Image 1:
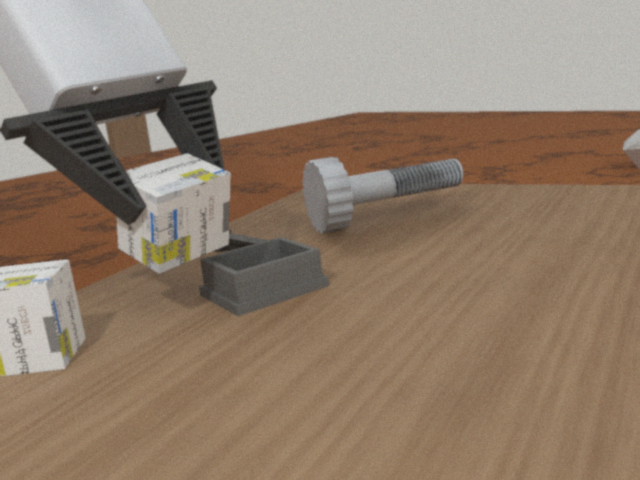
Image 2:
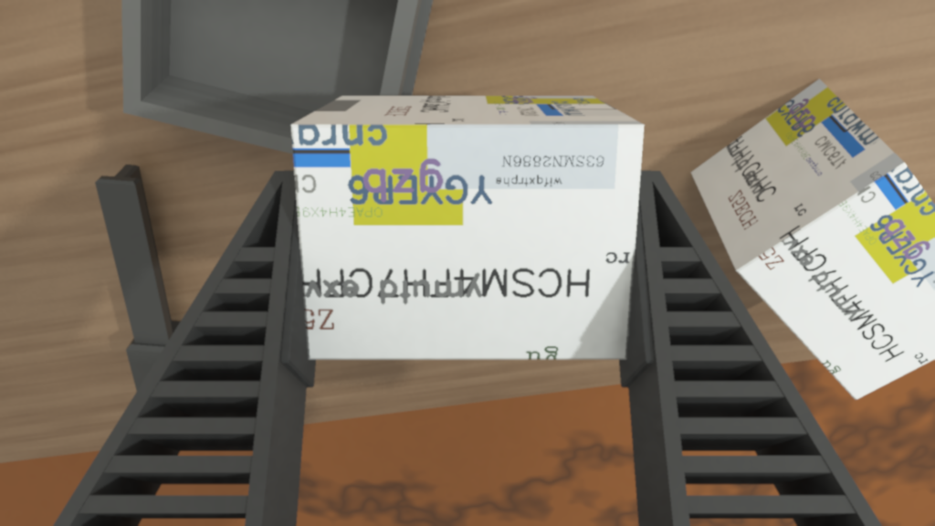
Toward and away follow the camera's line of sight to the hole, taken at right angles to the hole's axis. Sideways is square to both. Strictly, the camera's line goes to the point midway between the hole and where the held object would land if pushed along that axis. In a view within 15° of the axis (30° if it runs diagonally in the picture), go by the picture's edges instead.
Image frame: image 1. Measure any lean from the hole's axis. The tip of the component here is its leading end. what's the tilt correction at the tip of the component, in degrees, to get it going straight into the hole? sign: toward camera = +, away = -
+14°
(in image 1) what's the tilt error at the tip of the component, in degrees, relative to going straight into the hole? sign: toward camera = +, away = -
-14°
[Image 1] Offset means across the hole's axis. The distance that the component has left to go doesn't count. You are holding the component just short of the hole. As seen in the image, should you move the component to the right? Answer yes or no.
Yes
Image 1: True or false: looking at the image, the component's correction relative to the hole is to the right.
True
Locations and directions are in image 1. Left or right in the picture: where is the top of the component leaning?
Right
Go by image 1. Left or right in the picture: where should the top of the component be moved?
Left
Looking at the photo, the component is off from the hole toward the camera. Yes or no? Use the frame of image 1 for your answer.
Yes
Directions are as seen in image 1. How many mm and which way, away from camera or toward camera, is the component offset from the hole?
7 mm toward the camera.
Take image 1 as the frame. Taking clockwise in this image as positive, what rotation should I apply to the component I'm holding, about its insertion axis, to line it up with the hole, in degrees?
+15°
